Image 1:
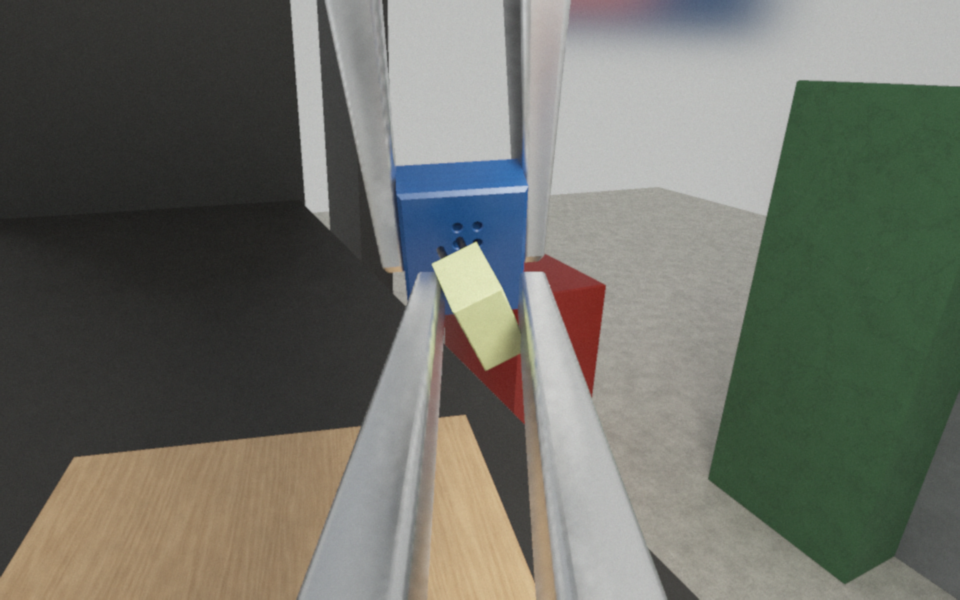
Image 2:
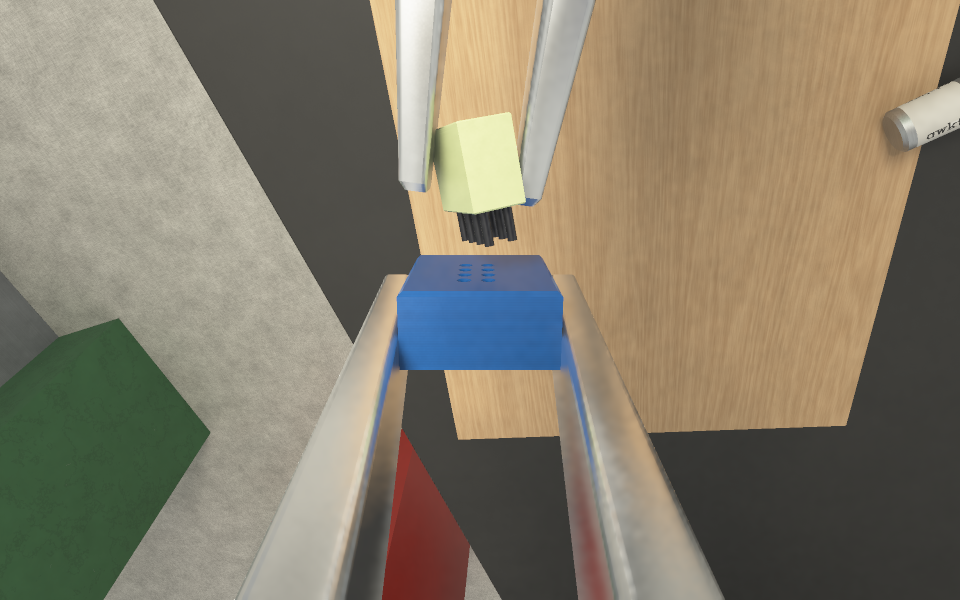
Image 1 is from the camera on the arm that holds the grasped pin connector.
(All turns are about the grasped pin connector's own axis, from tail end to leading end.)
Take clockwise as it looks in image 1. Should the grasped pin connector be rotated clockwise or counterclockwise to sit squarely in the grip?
clockwise
